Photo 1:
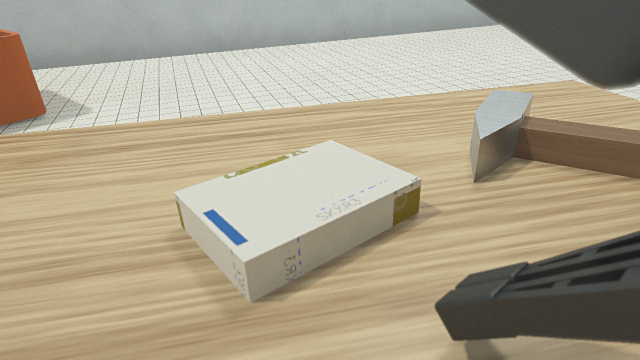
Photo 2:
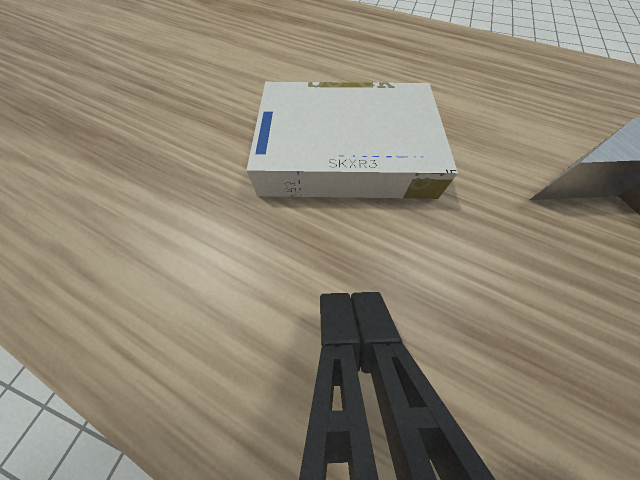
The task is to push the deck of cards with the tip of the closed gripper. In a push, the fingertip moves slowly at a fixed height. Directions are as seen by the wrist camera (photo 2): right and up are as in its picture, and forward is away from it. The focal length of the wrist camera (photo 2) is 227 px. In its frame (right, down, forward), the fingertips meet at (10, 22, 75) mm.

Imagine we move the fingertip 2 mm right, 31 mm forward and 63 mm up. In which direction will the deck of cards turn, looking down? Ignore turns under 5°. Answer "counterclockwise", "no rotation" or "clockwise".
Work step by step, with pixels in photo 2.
The push goes from (349, 306) to (345, 152).
In photo 2, it goes mostly up.
The center of mass is at (347, 137). Projected to the push's height, it's at (347, 131).
The push's line passes through the center of mass.
Pushing up, through the center of mass, slides it with almost no turn.
Answer: no rotation

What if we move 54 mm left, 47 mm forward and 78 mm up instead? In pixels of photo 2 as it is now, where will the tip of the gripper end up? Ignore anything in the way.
(238, 135)
